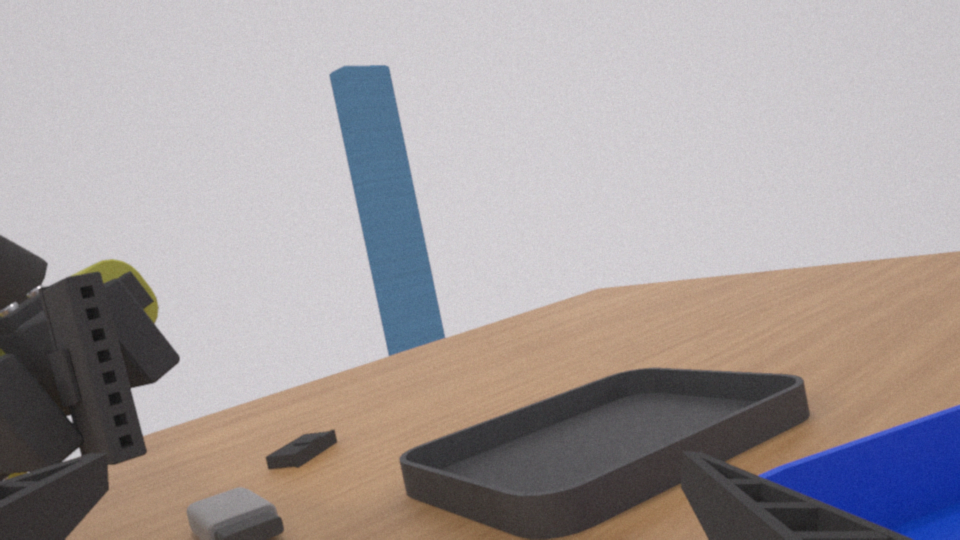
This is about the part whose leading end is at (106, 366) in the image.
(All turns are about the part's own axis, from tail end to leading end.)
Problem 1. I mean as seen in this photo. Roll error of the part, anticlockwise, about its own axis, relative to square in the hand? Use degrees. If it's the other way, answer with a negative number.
-24
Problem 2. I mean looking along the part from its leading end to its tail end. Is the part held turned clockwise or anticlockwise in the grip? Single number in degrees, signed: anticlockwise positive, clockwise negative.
-24
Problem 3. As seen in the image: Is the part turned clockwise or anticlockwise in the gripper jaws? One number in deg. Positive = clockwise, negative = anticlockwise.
24
